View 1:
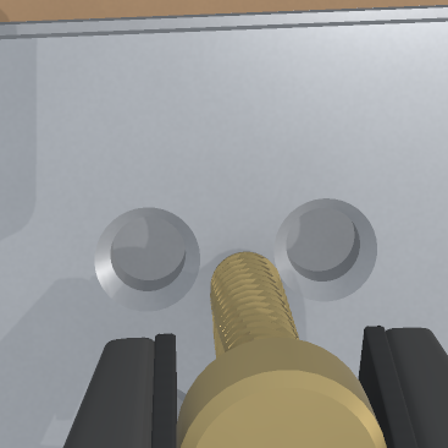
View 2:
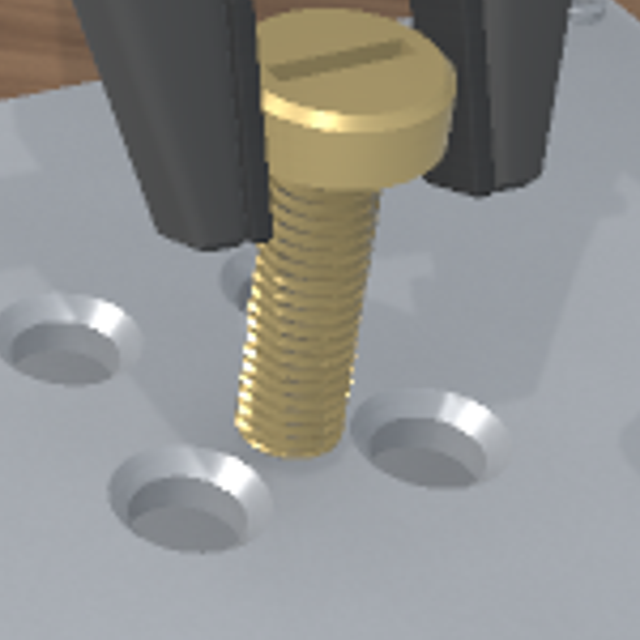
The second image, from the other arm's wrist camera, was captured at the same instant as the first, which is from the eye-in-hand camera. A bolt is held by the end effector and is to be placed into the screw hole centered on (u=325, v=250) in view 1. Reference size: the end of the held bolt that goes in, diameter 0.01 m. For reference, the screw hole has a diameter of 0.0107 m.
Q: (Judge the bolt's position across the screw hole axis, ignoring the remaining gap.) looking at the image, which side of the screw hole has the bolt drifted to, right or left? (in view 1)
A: left
